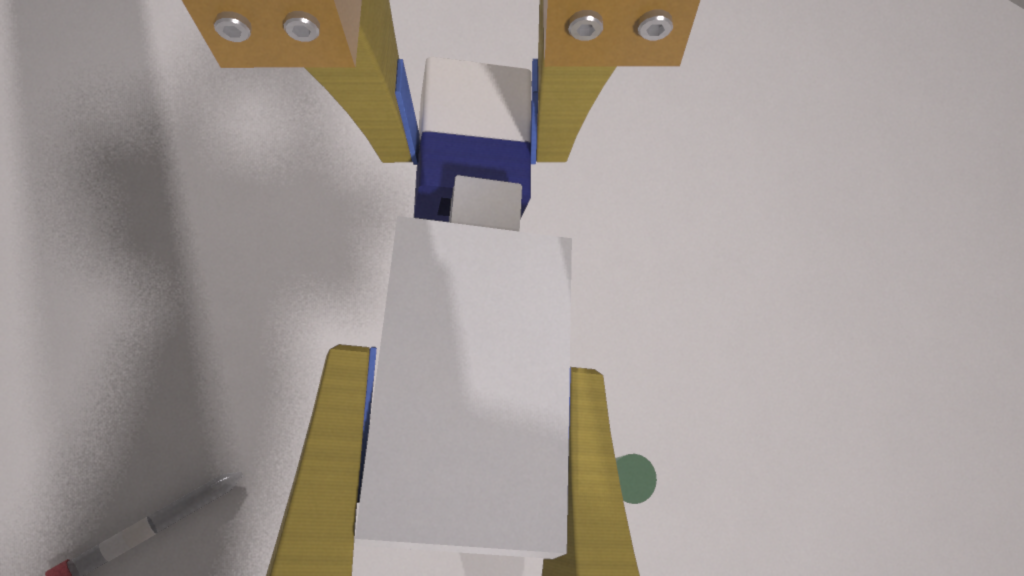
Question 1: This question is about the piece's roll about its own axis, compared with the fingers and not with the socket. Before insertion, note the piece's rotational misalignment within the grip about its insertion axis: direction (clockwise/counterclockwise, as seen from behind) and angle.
Counterclockwise, 8.2°
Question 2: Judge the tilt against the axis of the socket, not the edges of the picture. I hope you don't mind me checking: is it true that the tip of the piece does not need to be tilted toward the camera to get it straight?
No
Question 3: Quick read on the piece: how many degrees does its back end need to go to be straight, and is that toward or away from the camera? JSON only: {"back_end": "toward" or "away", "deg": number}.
{"back_end": "away", "deg": 5.9}
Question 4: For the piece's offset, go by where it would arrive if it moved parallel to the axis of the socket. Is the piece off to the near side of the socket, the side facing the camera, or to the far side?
near
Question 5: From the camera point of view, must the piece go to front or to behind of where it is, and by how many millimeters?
To behind, 9.9 mm
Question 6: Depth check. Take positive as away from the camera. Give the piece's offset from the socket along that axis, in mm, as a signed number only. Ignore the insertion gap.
-9.9
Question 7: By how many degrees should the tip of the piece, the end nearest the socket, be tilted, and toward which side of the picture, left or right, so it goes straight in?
2.5° to the left
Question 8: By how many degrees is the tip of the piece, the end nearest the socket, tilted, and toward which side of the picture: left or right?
2.5° to the right
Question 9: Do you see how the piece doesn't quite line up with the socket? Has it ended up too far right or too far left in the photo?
It's ended up too far right.
